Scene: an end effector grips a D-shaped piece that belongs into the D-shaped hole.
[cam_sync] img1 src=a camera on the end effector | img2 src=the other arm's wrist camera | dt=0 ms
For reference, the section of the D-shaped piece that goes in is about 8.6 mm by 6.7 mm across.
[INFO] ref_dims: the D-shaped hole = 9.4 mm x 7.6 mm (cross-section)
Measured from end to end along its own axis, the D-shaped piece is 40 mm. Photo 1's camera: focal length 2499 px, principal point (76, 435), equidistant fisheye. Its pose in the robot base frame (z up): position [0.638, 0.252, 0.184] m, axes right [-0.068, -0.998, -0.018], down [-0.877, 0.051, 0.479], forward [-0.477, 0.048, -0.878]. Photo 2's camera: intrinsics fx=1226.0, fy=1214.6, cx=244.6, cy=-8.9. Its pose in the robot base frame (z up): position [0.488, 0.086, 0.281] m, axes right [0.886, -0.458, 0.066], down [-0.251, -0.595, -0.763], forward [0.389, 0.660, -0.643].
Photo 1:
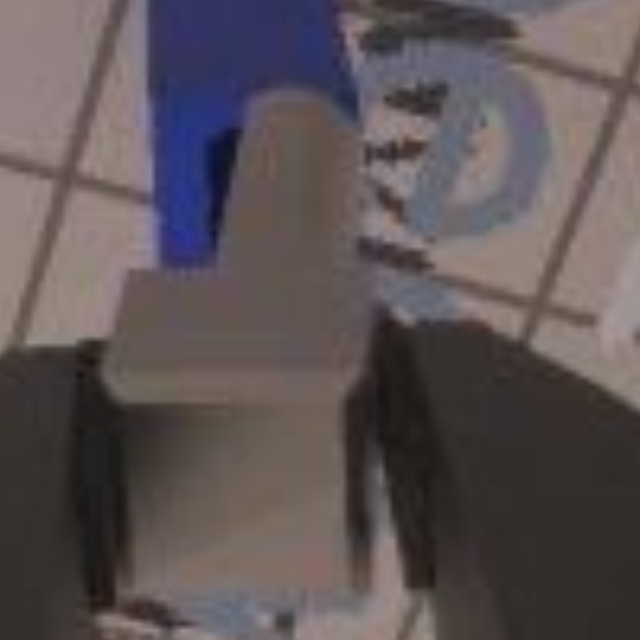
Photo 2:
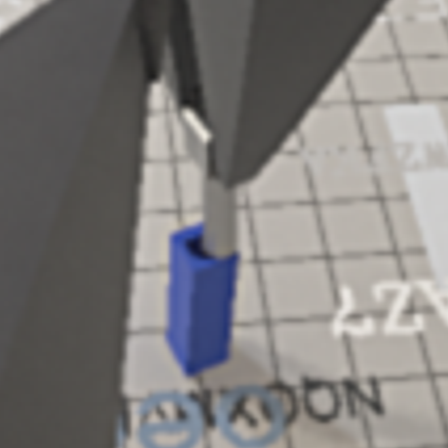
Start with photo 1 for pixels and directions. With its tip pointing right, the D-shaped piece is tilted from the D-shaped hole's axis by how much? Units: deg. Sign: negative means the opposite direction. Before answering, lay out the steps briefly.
Tip at (292, 152)
30 mm back along its center line: (254, 390)
If it were straight, that would be at (329, 383)
The difference has a component of 75.7 px left
At about 20.34 px/mm, that's 75.7 / 20.34 = 3.7 mm
Its rear end leans asin(3.7 / 30) = 7° that way, so its tip points right
Answer: +7
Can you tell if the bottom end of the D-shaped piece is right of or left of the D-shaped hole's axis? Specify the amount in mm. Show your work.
Tip at (292, 152), D-shaped hole at (258, 198)
Gap along the axis ≈ 0.5 mm
Pushed straight in, it lands at (292, 149)
Its miss has a component of 40.6 px right
Scale that way ≈ 16.58 px/mm
Offset = 40.6 / 16.58 = 2.4 mm
Answer: 2.4 mm right
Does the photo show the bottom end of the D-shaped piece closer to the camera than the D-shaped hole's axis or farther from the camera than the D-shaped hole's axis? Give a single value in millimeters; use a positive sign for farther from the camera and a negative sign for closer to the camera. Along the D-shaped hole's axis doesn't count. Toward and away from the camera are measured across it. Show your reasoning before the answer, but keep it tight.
Photo 1: tip at (292, 152), D-shaped hole at (258, 198)
Photo 2: tip at (220, 244), D-shaped hole at (205, 243)
Let g be the gap along the axis, d the offset away from photo 1's camera, and s the offset to the right in photo 1
s ≈ 2.4 mm
In photo 1 it looks -2.5 mm out along the axis: 0.4 g + 0.92 d - 0.02 s = -2.5
In photo 2 it looks 0.0 mm out along the axis: 0.62 g - 0.45 d - 0.65 s = 0.0
Solving: g = 0.4 mm, d = -2.9 mm
Answer: -2.9
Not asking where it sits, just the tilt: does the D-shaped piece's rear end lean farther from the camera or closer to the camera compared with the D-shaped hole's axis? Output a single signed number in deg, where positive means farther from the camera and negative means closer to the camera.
0
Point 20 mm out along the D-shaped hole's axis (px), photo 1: (276, 346)
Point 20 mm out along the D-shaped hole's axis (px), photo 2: (209, 188)
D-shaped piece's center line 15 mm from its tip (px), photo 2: (220, 198)
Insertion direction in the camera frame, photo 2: [-0.07, 0.76, 0.64]
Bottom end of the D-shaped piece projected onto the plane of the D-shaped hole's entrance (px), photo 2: (220, 245)
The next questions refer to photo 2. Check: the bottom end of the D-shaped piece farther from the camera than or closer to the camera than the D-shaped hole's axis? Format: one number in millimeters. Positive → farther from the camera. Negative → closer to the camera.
-0.3
